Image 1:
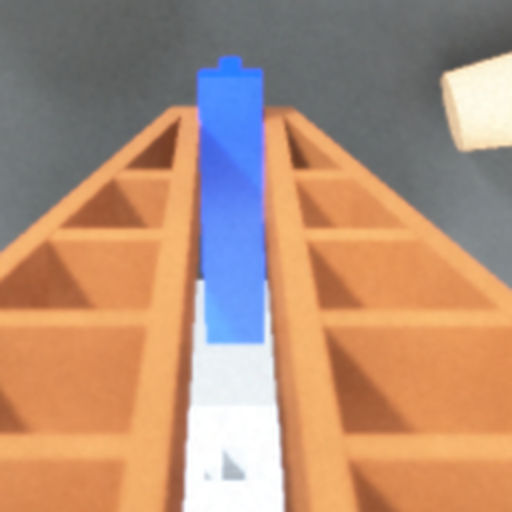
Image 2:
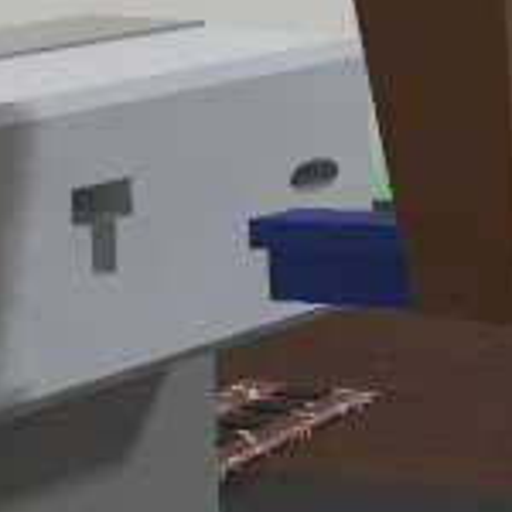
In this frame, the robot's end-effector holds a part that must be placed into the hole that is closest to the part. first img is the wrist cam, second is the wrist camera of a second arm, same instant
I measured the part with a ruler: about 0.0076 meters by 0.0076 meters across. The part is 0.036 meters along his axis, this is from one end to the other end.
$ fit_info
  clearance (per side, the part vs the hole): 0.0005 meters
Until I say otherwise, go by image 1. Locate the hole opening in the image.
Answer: x=234, y=462

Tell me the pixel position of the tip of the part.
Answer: x=235, y=329

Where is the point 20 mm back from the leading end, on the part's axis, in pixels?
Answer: x=232, y=190

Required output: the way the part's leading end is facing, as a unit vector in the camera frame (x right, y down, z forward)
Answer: [0.02, 0.95, 0.30]

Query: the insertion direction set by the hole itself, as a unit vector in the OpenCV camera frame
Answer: [0.00, 0.97, 0.25]

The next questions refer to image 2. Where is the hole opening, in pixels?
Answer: x=103, y=229

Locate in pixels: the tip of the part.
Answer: x=275, y=256

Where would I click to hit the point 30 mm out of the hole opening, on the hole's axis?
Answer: x=373, y=259

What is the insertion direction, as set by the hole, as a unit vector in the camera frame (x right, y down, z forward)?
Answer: [-0.85, -0.07, 0.52]

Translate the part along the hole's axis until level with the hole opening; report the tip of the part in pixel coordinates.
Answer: x=103, y=237

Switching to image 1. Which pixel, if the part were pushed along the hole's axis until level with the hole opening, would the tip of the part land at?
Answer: x=234, y=459

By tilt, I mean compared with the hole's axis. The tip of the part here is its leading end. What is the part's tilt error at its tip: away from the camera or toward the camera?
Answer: The tip is off by 3° away from the camera.

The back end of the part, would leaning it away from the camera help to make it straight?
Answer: Yes

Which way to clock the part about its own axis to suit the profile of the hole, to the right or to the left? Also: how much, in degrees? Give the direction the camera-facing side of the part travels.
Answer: 1° right

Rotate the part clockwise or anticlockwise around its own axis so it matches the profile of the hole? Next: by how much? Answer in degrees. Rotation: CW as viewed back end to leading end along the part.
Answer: 1° anticlockwise

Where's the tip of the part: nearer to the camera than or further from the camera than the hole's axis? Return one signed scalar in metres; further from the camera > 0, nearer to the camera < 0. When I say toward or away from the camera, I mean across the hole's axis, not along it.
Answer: 0.0007

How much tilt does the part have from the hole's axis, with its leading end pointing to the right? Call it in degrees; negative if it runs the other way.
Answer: 1
